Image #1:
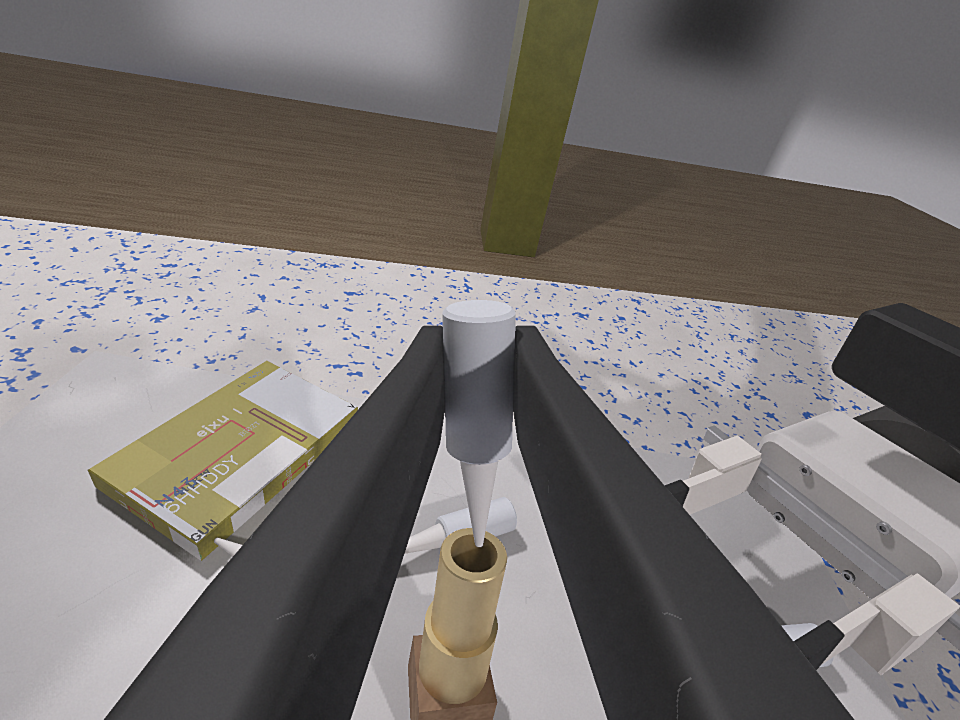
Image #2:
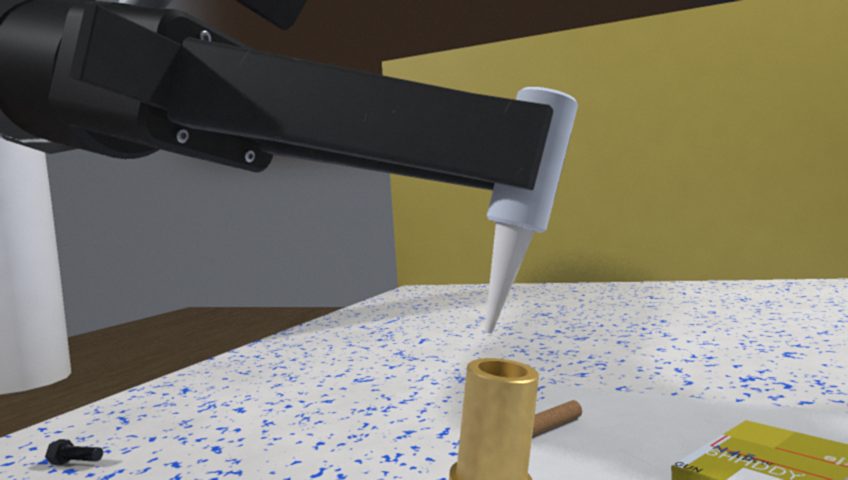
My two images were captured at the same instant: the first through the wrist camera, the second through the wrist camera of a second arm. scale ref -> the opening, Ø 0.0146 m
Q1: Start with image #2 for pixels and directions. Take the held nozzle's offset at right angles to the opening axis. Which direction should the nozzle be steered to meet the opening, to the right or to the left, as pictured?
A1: It should be steered to the right.
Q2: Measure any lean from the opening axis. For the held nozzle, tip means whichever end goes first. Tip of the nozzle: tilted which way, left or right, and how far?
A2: 8° to the left
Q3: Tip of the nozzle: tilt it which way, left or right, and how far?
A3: 8° to the right
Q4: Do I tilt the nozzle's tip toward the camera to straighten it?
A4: No.
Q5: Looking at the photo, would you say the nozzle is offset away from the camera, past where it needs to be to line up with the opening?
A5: Yes
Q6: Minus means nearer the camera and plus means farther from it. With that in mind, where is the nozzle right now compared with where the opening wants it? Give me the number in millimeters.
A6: +1.5 mm
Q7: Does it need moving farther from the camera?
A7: No.
